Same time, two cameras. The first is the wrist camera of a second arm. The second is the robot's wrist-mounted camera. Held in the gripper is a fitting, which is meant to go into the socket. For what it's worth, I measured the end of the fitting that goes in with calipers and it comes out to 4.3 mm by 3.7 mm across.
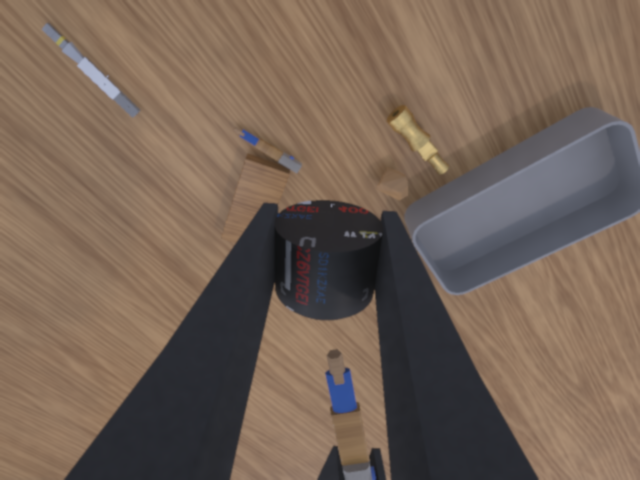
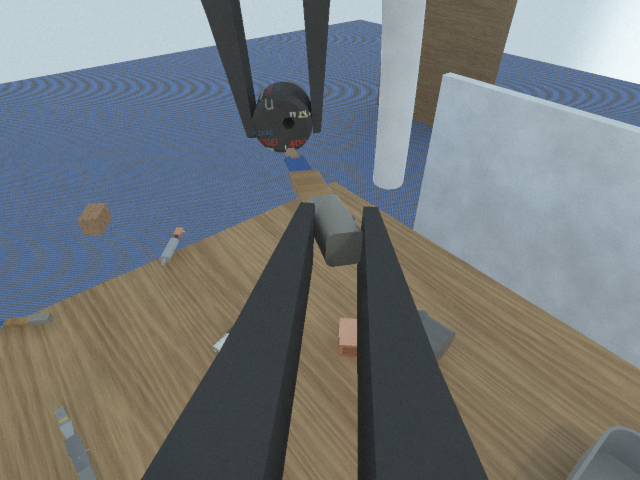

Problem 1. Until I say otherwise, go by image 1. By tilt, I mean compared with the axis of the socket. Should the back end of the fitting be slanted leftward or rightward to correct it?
It should be slanted leftward.

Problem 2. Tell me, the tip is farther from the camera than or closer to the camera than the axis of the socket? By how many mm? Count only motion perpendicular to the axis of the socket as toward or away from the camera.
farther, 2.7 mm

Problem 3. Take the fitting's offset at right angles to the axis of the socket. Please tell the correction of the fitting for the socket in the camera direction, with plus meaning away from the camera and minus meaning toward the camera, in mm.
-2.7 mm

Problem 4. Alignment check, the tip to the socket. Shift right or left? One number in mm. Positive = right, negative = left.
-1.2

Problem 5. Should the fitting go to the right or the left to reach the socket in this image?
The left

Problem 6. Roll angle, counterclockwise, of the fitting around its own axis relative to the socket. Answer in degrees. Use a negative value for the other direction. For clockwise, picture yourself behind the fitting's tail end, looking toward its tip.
-5

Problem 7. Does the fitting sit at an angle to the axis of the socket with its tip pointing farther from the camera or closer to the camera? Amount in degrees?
farther, 3°
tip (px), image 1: [334, 354]
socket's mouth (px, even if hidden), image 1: [334, 296]
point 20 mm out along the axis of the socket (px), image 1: [329, 356]
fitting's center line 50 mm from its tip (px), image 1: [357, 471]
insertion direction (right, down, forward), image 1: [0.05, -0.87, -0.50]
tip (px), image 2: [291, 152]
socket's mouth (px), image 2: [288, 123]
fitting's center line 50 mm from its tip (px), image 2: [329, 222]
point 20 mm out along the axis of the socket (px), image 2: [286, 143]
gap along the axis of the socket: 21.7 mm
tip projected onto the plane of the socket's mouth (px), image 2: [292, 129]
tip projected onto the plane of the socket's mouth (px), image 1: [340, 289]
